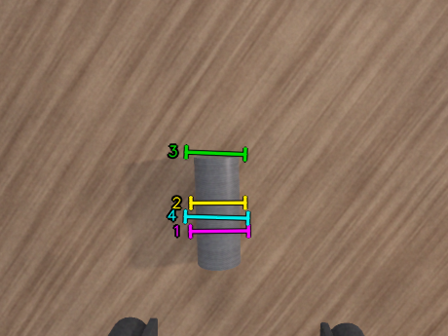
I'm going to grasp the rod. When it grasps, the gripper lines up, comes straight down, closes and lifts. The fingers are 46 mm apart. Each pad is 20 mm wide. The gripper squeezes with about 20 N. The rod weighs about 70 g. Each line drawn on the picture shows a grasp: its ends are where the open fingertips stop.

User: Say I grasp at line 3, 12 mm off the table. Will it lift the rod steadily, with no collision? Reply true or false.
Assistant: true
